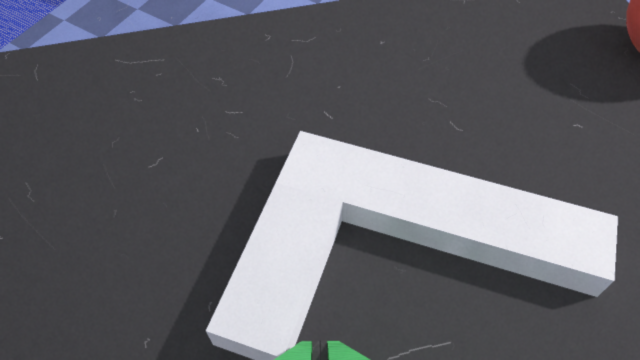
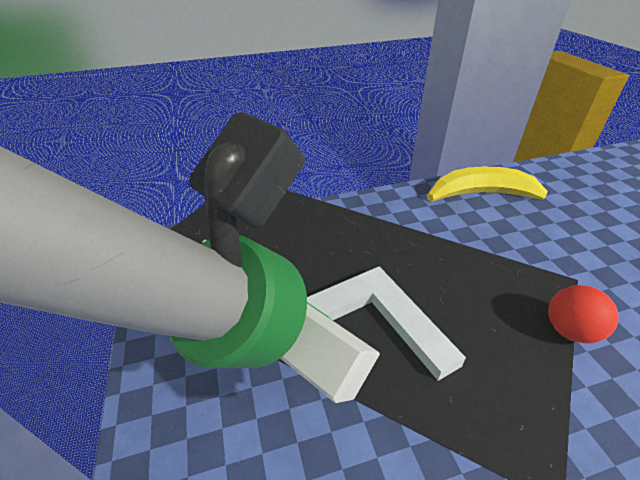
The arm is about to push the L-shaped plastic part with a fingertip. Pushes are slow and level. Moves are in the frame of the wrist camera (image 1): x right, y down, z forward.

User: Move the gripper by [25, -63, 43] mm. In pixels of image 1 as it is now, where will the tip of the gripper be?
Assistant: [384, 155]

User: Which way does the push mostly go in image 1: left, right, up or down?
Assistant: up

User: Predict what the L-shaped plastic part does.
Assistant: It slides, and turns clockwise by about 20° (seen from above).
